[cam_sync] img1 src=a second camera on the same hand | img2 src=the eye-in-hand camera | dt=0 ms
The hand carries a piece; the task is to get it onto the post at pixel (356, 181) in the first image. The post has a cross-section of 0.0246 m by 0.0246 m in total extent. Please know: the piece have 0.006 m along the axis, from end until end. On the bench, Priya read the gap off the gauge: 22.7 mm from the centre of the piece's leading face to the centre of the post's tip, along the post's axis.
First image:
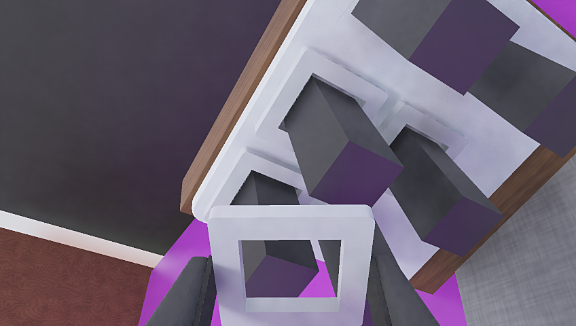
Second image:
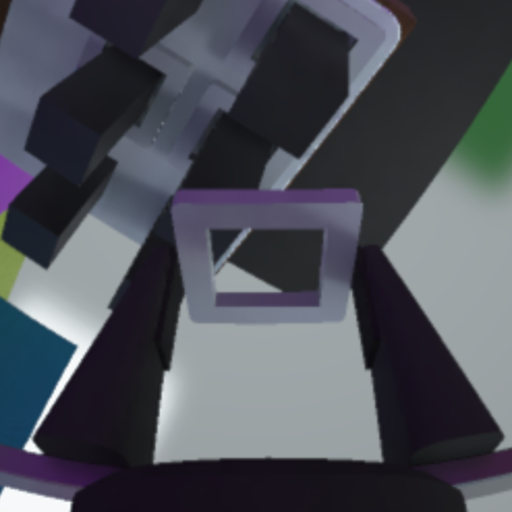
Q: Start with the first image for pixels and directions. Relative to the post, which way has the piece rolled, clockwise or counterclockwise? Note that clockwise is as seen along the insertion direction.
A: counterclockwise
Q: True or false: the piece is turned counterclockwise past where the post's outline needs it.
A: True
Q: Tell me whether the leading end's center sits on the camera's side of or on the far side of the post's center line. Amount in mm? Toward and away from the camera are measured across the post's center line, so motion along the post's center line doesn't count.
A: 3.4 mm to the far side
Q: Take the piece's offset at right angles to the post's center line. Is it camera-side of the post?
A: No.
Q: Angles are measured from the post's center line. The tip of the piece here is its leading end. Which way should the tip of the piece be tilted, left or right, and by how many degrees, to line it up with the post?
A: Left, 8 degrees
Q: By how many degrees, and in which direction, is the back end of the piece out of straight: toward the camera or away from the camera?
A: 5°, toward the camera
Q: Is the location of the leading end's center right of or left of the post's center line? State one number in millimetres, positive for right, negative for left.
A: -29.4
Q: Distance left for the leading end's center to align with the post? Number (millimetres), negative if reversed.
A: -29.4
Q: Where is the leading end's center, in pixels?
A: (291, 264)
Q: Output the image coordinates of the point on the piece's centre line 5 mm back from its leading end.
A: (291, 276)
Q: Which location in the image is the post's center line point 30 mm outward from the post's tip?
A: (387, 241)
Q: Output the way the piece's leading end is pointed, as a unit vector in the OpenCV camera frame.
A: [0.00, -0.51, 0.86]
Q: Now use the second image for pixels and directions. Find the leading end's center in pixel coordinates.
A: (267, 256)
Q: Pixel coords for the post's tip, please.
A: (198, 229)
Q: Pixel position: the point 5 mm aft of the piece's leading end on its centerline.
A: (267, 269)
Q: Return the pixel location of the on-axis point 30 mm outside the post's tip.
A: (170, 292)
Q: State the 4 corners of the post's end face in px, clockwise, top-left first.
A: (181, 186), (247, 225), (213, 267), (152, 232)
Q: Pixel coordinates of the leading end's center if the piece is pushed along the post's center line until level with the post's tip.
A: (278, 207)
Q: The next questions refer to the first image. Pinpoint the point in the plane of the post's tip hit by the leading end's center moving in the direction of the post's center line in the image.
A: (280, 216)
